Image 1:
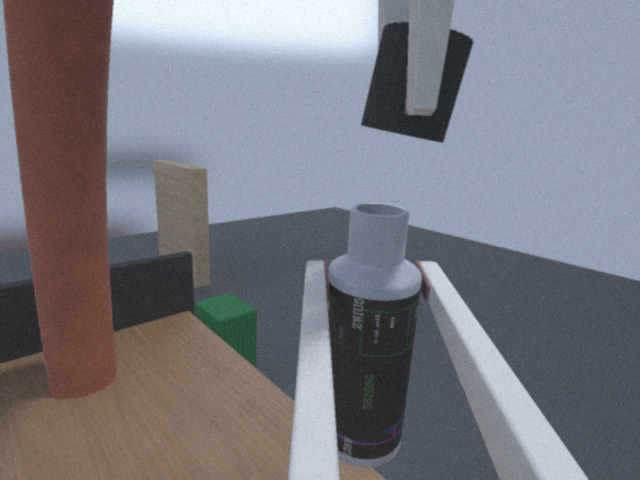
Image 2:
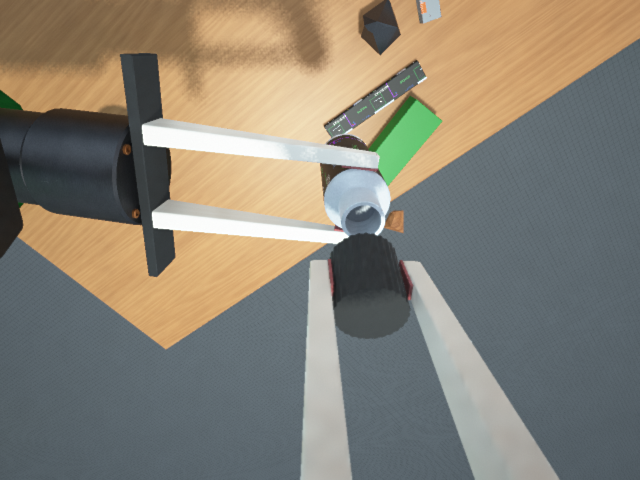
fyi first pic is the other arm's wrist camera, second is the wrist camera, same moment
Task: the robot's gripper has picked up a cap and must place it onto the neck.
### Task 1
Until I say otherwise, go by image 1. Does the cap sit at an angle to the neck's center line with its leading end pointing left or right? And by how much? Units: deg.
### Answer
Left, 9°
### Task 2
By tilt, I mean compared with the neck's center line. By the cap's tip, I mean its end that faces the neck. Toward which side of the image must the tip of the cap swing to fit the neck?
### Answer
Right
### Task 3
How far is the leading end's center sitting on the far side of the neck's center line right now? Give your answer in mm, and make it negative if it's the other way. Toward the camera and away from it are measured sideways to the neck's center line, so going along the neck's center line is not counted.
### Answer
-2.1
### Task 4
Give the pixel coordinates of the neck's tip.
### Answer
(379, 209)
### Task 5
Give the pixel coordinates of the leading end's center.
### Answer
(401, 133)
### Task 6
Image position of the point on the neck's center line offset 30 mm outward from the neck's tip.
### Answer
(387, 119)
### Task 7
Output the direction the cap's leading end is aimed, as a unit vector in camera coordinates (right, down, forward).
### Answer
[-0.20, 0.93, 0.30]
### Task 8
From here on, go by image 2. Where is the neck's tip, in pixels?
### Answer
(363, 221)
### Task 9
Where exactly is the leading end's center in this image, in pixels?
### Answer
(362, 258)
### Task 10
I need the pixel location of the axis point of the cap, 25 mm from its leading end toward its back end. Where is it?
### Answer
(369, 306)
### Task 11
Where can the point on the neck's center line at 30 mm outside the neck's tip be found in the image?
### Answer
(373, 256)
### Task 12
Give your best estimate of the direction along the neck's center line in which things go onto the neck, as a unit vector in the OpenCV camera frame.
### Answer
[-0.01, -0.47, 0.88]
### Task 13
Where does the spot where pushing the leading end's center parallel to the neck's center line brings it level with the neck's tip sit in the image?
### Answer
(355, 229)
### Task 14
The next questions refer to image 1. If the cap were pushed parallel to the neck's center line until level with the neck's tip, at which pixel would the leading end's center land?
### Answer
(393, 211)
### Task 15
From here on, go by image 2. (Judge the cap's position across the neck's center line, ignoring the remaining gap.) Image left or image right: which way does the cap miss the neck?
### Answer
Image left
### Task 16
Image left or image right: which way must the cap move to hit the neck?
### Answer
Image right
